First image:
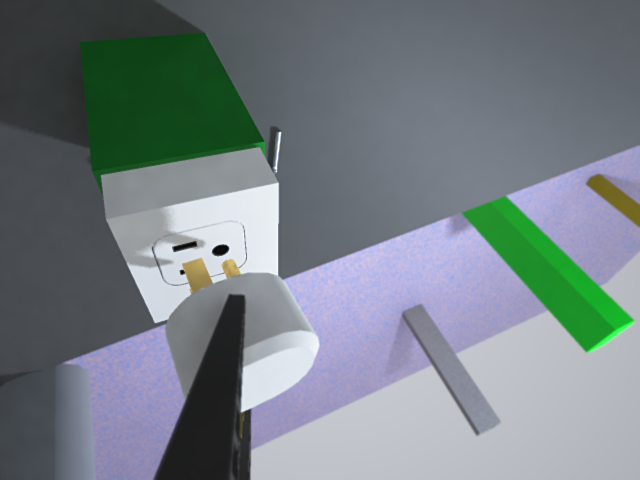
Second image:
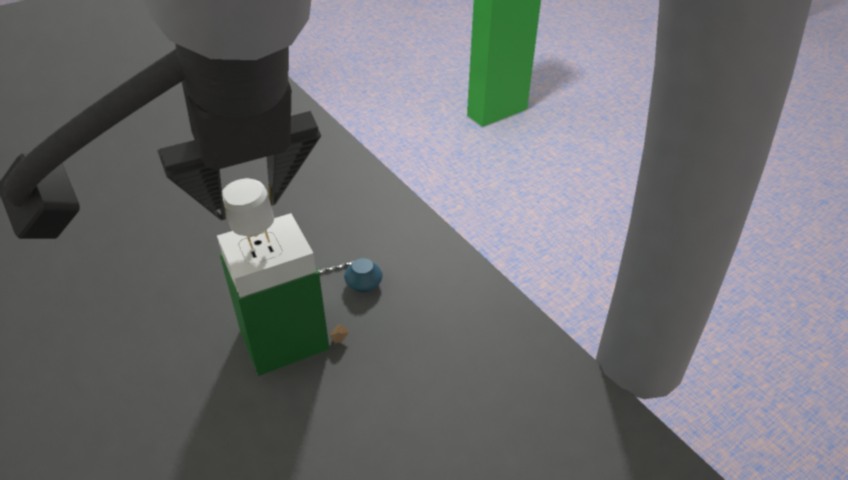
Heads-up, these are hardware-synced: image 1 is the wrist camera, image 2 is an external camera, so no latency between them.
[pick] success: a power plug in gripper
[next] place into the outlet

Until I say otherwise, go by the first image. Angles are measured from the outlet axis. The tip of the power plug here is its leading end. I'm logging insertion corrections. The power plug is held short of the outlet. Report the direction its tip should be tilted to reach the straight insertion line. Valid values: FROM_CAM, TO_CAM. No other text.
TO_CAM
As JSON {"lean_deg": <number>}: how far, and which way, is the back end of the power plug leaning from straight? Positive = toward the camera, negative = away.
{"lean_deg": 3.6}
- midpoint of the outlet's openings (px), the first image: [203, 254]
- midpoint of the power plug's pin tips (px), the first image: [210, 268]
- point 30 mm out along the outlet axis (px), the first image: [225, 329]
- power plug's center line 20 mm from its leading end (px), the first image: [231, 314]
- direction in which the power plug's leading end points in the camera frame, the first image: [-0.48, -0.65, 0.60]
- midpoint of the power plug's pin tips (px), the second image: [258, 239]
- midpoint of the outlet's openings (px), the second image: [260, 247]
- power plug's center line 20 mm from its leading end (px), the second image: [251, 218]
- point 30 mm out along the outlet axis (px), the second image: [253, 216]
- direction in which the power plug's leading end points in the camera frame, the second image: [0.09, 0.76, 0.64]
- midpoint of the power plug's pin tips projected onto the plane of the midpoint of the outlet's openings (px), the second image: [259, 246]
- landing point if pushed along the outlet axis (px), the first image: [206, 253]
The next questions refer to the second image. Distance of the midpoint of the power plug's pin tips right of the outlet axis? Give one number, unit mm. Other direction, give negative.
0
